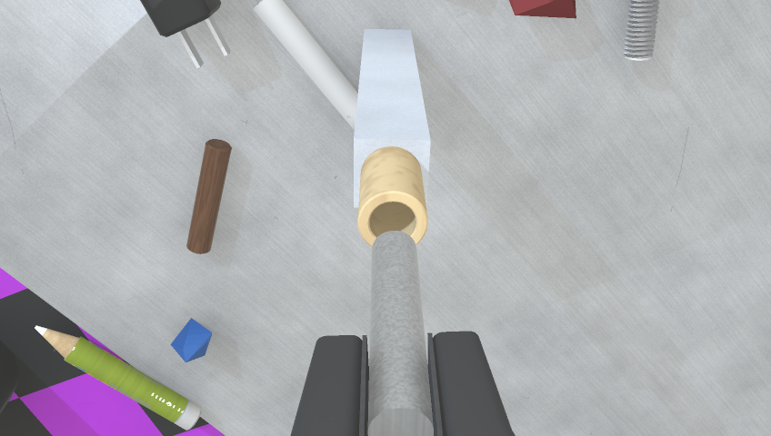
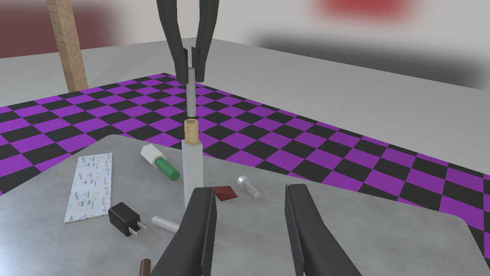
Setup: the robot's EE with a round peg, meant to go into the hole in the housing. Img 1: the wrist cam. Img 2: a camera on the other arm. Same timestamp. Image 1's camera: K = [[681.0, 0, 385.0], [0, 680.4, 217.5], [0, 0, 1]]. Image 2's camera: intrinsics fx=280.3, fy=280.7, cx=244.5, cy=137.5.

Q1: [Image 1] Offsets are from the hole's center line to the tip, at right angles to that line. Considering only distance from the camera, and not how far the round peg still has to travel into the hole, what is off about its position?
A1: It is too far from the camera
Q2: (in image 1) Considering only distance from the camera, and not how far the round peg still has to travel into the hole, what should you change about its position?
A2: Move it closer to the camera
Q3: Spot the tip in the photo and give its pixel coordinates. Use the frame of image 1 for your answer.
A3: [394, 250]
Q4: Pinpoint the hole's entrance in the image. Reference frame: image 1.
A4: [392, 223]
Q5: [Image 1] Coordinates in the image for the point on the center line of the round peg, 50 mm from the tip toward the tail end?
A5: [400, 419]
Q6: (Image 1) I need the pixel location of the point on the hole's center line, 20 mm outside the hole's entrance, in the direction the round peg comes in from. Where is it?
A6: [394, 271]
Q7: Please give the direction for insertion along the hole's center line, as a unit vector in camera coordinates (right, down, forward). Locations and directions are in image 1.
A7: [-0.01, -0.46, 0.89]
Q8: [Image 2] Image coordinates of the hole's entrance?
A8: [191, 121]
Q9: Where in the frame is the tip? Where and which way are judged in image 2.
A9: [191, 115]
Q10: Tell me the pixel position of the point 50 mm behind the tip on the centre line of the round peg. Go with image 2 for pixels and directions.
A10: [190, 70]
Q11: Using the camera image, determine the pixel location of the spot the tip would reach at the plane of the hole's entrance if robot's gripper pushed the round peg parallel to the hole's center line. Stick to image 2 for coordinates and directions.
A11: [191, 122]
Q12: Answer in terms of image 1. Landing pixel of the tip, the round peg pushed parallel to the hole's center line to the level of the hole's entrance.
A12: [393, 231]
